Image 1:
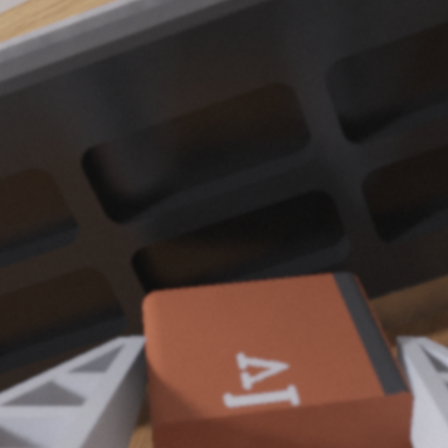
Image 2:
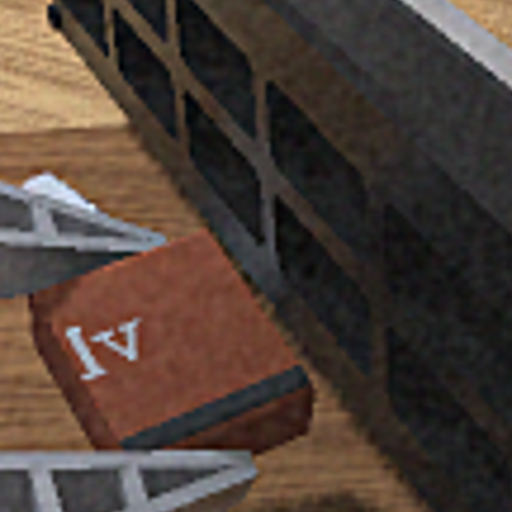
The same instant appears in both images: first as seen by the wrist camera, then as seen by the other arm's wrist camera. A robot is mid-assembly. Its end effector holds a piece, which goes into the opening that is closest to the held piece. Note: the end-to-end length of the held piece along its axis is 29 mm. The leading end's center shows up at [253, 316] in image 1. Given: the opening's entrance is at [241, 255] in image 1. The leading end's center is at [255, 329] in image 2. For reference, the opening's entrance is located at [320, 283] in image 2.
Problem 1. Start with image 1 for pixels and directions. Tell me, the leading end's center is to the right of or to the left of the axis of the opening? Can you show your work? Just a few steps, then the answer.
Leading end at [253, 316], opening at [241, 255]
Gap along the axis ≈ 11.1 mm
Pushed straight in, it lands at [251, 279]
Its miss has a component of 8.7 px to the right
Scale that way ≈ 5.69 px/mm
Offset = 8.7 / 5.69 = 1.5 mm
So: right

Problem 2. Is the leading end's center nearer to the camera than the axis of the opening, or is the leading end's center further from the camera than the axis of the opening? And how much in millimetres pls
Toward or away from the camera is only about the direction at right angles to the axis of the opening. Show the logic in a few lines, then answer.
Image 1: leading end at [253, 316], opening at [241, 255]
Image 2: leading end at [255, 329], opening at [320, 283]
Let g be the gap along the axis, d the offset away from image 1's camera, and s the offset to the right in image 1
s ≈ 1.5 mm
In image 1 it looks 10.1 mm out along the axis: 0.52 g + 0.85 d - 0.01 s = 10.1
In image 2 it looks 11.5 mm out along the axis: 0.95 g + 0.25 d - 0.2 s = 11.5
Solving: g = 11.1 mm, d = 5.1 mm
So: further, 5.1 mm

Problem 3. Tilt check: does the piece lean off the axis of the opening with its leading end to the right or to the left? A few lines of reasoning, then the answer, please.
Leading end at [253, 316]
20 mm back along its center line: [275, 398]
If it were straight, that would be at [259, 398]
The difference has a component of 16.2 px to the right
At about 6.97 px/mm, that's 16.2 / 6.97 = 2.3 mm
Its back end leans asin(2.3 / 20) = 7° that way, so its leading end points to the left
So: left

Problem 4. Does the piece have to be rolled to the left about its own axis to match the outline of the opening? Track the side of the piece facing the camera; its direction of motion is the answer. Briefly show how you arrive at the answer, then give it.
Across its leading end, its midline runs from [145, 328] to [357, 305]
Matched to the opening, that would run from [153, 356] to [353, 276]
So it's rolled about 19° to the right
So: yes

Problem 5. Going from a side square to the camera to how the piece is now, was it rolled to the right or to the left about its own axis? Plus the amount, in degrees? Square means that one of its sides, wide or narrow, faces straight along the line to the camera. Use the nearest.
right, 11°
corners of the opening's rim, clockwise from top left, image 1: [124, 253], [328, 184], [354, 257], [159, 321]
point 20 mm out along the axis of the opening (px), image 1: [244, 323]
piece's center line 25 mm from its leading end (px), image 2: [107, 389]
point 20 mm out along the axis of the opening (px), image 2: [199, 316]
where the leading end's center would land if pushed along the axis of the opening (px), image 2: [321, 310]

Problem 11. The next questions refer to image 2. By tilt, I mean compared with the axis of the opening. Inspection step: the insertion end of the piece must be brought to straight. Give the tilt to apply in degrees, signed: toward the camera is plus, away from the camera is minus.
3°

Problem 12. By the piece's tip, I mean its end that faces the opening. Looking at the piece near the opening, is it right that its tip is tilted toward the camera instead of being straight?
No

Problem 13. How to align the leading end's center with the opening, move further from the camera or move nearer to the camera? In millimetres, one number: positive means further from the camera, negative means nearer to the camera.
-3.1
